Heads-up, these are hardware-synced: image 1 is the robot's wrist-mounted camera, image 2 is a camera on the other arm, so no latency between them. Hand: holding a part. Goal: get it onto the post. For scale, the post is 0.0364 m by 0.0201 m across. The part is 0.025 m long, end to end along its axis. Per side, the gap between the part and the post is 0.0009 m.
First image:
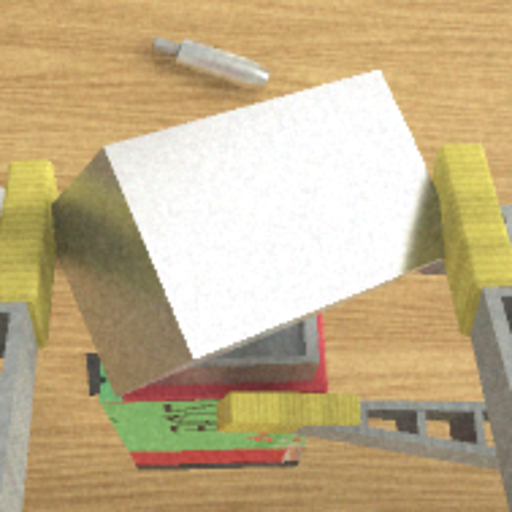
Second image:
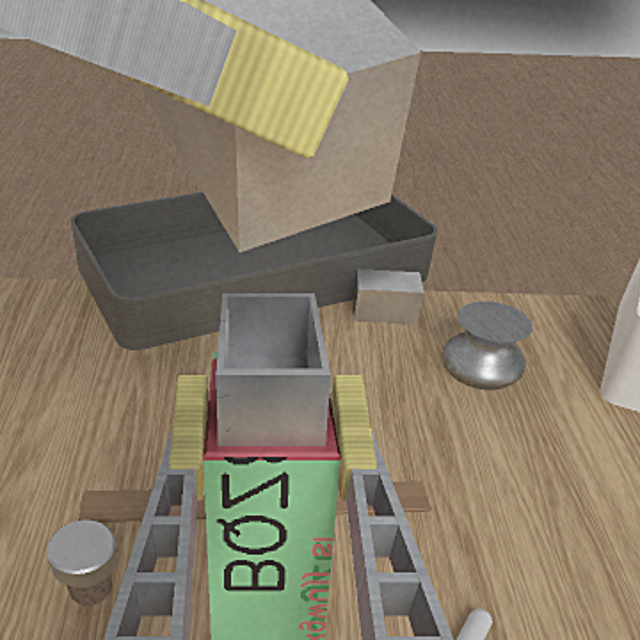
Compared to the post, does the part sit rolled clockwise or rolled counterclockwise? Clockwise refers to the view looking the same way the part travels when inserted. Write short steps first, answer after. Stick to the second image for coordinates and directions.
Across its leading end, its midline runs from (187, 168) to (328, 125)
Matched to the post, that would run from (182, 147) to (336, 145)
So it's rolled about 24° counterclockwise
Final answer: Counterclockwise

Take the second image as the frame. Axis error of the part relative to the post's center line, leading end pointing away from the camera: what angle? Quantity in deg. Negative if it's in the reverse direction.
+26

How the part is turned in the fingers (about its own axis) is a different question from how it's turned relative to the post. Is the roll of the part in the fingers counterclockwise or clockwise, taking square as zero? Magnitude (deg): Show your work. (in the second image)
Across its leading end, its midline runs from (187, 168) to (328, 125)
Square in the fingers, that would run from (182, 147) to (336, 145)
So it's rolled about 24° counterclockwise
Final answer: Counterclockwise, 24°

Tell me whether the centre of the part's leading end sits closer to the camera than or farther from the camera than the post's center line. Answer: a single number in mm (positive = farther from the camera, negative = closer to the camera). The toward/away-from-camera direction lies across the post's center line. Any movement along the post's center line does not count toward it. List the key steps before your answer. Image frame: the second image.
The second image: leading end at (259, 146), post at (270, 329)
The first image: leading end at (207, 259), post at (209, 308)
Let g be the gap along the axis, d the offset away from the second image's camera, and s the offset to the right in the second image
s ≈ -2.5 mm
In the second image it looks 30.9 mm out along the axis: 0.9 g + 0.43 d = 30.9
In the first image it looks 0.1 mm across the axis (right is positive): -1.0 d + 0.04 s = 0.1
Solving: g = 34.4 mm, d = -0.2 mm
Final answer: -0.2
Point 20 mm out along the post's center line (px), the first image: (208, 273)
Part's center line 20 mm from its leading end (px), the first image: (275, 214)
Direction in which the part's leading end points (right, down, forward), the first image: [-0.39, 0.30, 0.87]
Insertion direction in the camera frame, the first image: [0.05, 0.33, 0.94]
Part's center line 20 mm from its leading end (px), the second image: (259, 29)
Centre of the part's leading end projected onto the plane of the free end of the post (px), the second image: (258, 330)
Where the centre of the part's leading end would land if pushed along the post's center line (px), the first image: (211, 322)

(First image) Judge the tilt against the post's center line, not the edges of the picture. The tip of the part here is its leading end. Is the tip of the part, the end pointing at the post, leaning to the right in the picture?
No

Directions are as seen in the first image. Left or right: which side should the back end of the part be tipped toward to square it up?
Left

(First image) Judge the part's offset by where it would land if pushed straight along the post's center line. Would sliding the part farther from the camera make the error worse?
No

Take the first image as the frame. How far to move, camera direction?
2.5 mm away from the camera.
